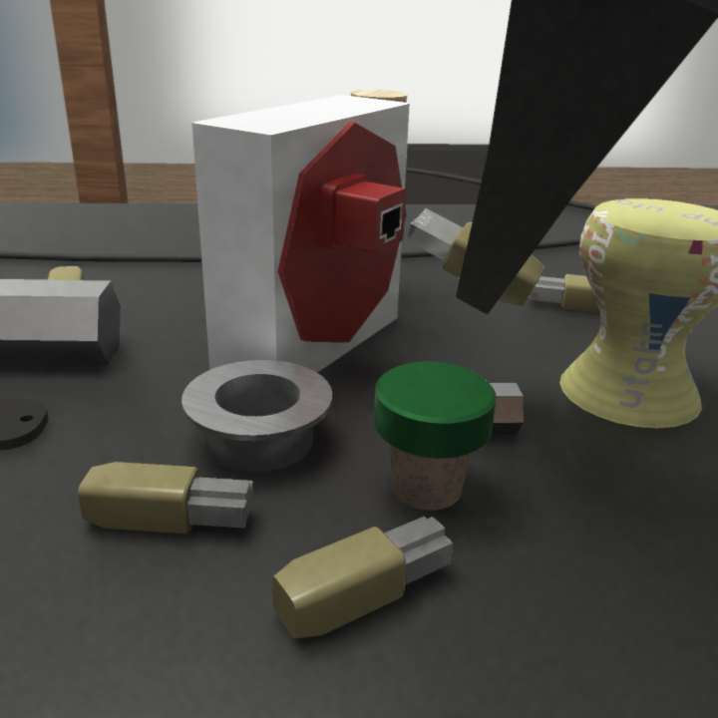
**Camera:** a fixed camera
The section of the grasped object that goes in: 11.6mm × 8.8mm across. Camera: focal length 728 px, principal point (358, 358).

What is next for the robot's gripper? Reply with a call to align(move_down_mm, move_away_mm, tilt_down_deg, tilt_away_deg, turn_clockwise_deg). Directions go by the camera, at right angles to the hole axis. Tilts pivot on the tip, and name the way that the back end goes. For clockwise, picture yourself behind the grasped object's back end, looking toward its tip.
align(0.7, 0.8, -16, -13, 11)
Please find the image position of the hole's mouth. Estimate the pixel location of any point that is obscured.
(391, 220)
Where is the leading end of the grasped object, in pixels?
(415, 223)
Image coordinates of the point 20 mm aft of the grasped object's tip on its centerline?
(468, 252)
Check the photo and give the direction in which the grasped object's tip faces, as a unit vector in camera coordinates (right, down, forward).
[-0.85, -0.50, 0.19]
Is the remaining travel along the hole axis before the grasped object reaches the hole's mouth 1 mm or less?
no
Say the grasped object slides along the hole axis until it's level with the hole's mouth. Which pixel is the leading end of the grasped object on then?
(390, 218)
